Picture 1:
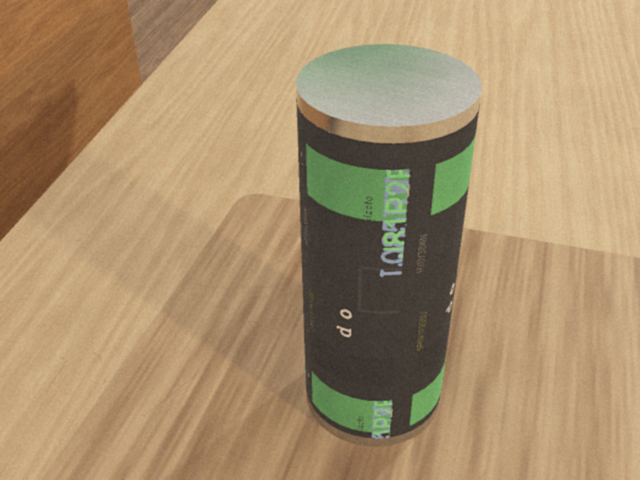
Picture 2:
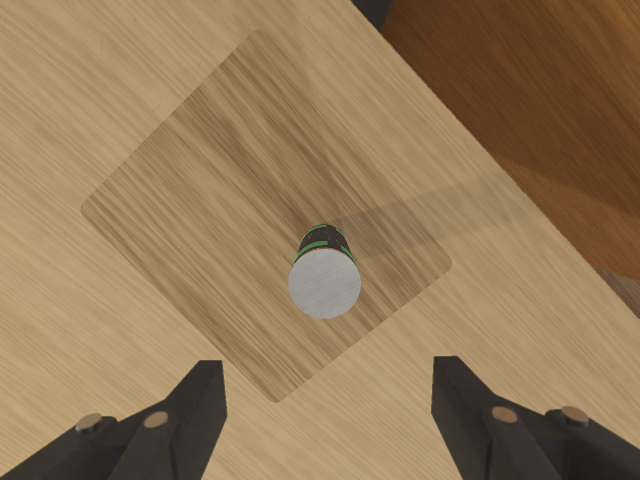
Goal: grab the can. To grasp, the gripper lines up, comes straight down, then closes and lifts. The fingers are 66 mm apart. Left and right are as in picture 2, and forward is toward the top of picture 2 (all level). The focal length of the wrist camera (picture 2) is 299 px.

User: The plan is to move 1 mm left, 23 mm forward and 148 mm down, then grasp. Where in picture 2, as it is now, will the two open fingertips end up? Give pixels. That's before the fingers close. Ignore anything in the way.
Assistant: (282, 237) and (366, 235)

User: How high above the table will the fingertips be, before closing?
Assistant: 109 mm

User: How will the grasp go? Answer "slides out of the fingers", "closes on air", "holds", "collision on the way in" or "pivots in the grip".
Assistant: slides out of the fingers

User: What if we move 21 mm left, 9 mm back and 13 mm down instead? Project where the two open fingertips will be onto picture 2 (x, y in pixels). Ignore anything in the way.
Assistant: (181, 386) and (359, 383)

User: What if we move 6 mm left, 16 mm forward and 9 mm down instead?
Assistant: (213, 328) and (409, 325)
